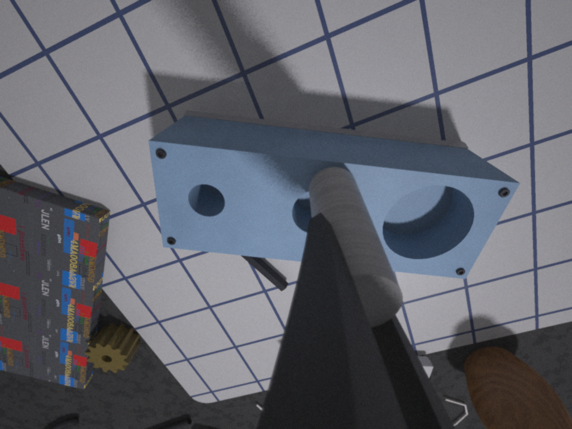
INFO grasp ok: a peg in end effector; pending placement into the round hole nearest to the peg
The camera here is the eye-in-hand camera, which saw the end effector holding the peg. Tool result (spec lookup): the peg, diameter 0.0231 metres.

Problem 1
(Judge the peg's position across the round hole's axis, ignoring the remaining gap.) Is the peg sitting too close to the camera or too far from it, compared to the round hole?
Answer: Too close
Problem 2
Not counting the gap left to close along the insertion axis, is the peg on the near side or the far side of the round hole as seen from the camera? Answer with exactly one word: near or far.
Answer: near
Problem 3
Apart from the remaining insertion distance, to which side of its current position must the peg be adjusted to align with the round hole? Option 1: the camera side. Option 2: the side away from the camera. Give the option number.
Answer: 2
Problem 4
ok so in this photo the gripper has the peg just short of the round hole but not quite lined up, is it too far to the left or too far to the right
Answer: too far to the right
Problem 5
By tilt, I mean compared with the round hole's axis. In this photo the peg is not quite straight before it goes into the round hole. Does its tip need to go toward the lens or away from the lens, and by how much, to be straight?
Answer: Away from the lens, 2°
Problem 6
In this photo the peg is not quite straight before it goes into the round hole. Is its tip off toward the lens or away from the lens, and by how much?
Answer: Toward the lens, 2°
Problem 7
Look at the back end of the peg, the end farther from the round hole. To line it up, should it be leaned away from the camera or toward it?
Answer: Toward it
